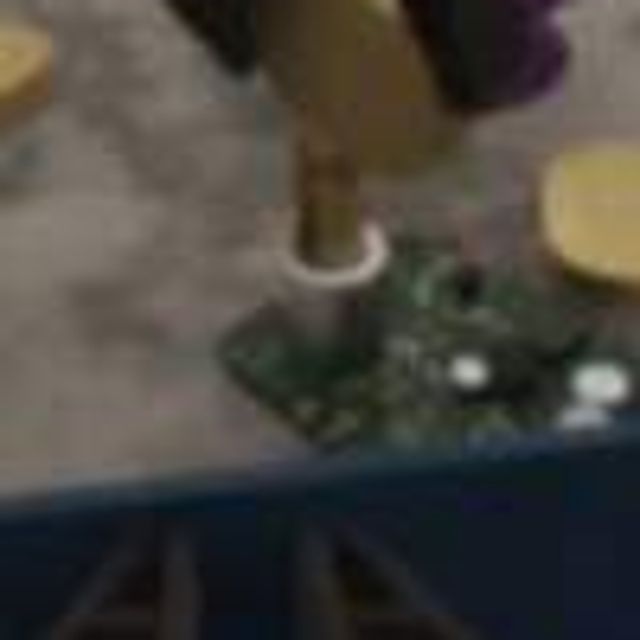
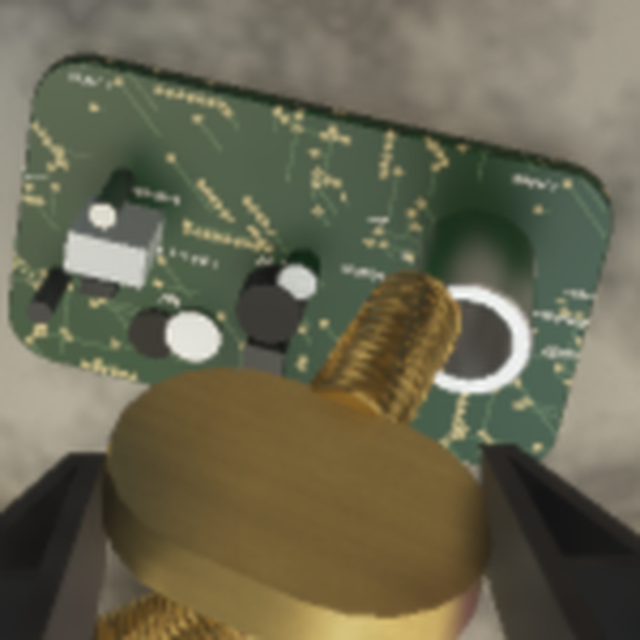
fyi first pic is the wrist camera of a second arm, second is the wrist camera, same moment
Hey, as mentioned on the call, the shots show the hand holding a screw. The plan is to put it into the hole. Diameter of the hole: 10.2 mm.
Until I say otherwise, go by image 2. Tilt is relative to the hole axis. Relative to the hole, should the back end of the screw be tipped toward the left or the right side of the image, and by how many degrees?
Toward the right side, 13 degrees

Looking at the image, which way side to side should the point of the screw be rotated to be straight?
Left

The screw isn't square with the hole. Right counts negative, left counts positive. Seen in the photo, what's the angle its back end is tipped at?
13°

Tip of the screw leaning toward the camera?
Yes

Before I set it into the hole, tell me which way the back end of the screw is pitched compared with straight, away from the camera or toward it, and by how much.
Away from the camera by 2°

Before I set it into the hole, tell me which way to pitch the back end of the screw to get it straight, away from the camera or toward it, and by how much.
Toward the camera by 2°

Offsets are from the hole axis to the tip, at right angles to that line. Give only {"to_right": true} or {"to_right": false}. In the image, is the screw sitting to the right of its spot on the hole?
{"to_right": false}

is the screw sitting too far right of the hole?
no

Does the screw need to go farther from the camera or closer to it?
Farther from the camera, by 7 mm.

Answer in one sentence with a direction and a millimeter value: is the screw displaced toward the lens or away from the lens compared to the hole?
It is displaced 7 mm toward the lens.
